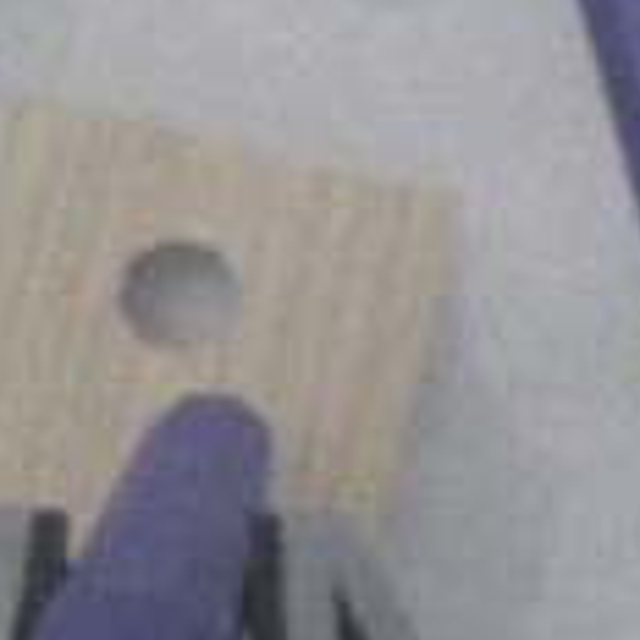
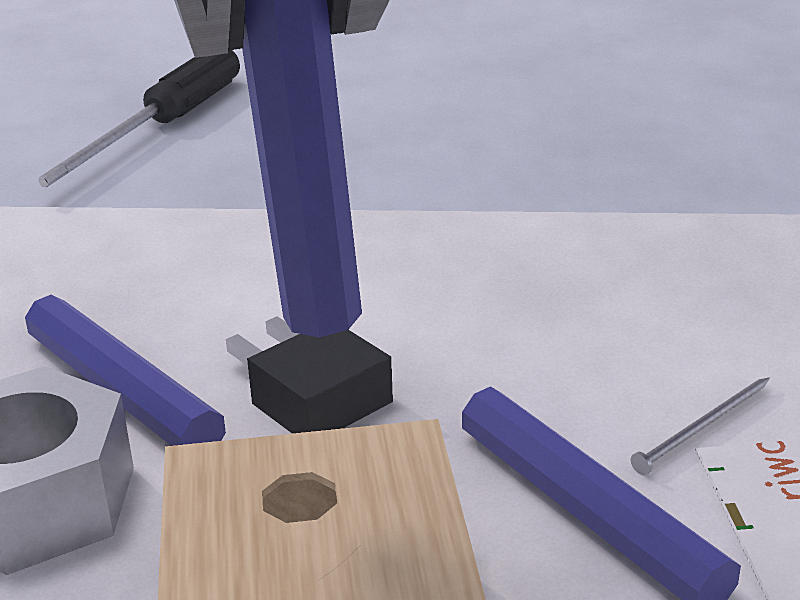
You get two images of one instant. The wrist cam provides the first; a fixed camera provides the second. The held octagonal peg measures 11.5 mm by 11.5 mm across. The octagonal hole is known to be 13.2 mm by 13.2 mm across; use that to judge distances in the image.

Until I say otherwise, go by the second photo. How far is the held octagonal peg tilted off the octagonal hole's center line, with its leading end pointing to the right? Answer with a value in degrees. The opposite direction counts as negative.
3
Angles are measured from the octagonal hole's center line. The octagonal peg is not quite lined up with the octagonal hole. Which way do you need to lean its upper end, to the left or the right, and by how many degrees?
To the right, 3°
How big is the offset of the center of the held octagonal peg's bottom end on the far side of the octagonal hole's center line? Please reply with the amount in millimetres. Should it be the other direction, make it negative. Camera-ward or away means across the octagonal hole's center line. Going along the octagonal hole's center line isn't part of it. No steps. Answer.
-8.0
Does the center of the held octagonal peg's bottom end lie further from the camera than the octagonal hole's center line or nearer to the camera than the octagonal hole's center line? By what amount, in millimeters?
8.0 mm nearer
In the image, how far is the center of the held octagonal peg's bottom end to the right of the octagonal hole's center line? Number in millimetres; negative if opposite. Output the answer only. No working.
6.2
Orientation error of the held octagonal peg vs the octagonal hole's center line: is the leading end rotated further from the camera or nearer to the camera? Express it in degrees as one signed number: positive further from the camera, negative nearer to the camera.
0
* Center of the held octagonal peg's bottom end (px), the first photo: (209, 451)
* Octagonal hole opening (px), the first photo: (179, 296)
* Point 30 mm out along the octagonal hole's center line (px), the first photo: (170, 336)
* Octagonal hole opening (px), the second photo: (299, 496)
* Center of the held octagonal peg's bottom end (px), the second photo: (322, 315)
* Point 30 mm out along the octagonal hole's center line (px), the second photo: (286, 357)
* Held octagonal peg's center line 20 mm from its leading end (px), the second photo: (307, 201)
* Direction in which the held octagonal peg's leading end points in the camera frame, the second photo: [0.08, 0.85, 0.53]
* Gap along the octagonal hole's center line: 42.6 mm
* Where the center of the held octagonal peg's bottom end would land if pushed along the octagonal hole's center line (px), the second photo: (337, 523)
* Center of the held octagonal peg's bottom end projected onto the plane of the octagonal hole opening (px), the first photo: (215, 374)
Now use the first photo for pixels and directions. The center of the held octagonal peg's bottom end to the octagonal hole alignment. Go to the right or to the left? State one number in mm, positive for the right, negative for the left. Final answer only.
-4.0
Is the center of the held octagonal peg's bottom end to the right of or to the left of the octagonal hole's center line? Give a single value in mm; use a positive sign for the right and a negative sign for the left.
4.0
